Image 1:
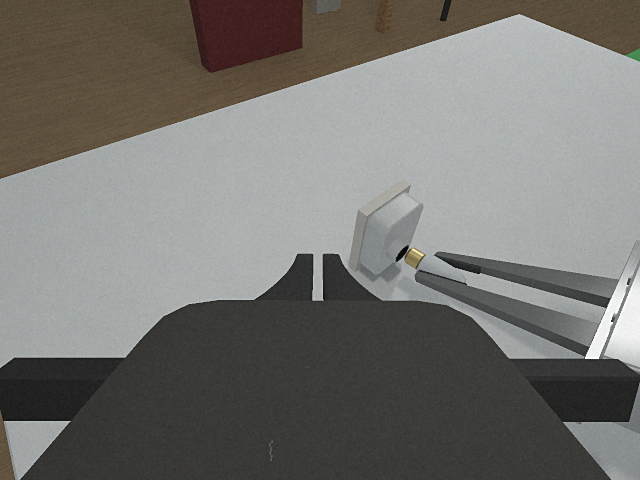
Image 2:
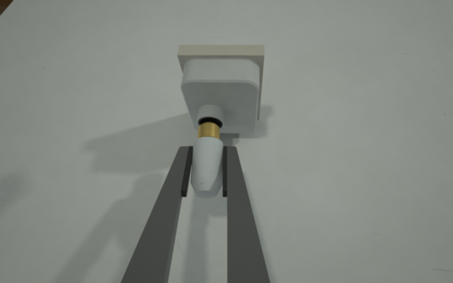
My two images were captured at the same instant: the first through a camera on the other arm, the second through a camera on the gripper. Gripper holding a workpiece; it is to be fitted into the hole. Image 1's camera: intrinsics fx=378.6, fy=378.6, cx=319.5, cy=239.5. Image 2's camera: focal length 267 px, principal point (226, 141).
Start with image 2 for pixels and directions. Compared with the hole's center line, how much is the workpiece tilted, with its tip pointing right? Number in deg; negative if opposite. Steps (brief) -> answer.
Tip at (209, 126)
30 mm back along its center line: (207, 167)
If it were straight, that would be at (204, 168)
The difference has a component of 3.0 px right
At about 1.66 px/mm, that's 3.0 / 1.66 = 1.8 mm
Its rear end leans asin(1.8 / 30) = 3° that way, so its tip points left
So: -3
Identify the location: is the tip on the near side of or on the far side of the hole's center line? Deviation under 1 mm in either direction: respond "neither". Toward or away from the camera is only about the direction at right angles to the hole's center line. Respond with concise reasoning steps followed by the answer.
Image 2: tip at (209, 126), hole at (210, 123)
Image 1: tip at (407, 253), hole at (402, 253)
Let g be the gap along the axis, d the offset away from image 2's camera, and s the offset to the right in image 2
s ≈ -0.6 mm
In image 2 it looks 1.9 mm out along the axis: 0.86 g + 0.52 d = 1.9
In image 1 it looks -2.6 mm across the axis (down is positive): 0.74 d - 0.67 s = -2.6
Solving: g = 4.7 mm, d = -4.1 mm
So: near side
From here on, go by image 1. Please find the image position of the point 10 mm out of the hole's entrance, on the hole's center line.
(411, 261)
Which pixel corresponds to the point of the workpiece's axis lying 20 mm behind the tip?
(429, 267)
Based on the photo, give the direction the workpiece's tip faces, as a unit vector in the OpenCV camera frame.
[-0.74, -0.50, 0.46]
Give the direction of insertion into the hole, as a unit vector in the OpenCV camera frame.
[-0.69, -0.58, 0.44]
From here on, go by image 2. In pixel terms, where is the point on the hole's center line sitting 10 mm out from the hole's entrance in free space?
(208, 136)
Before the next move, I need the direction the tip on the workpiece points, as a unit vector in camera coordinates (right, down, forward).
[0.00, -0.85, 0.52]
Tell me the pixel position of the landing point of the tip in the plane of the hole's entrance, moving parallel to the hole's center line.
(209, 120)
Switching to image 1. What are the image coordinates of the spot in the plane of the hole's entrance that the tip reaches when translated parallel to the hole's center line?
(403, 250)
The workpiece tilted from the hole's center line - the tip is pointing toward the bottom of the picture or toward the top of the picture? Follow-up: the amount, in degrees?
5° down
